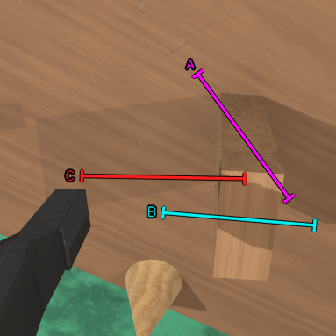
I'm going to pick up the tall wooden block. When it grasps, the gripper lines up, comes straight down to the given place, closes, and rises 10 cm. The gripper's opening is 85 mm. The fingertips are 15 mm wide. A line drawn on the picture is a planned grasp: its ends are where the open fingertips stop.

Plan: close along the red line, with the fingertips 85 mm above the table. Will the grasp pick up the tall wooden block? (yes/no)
no
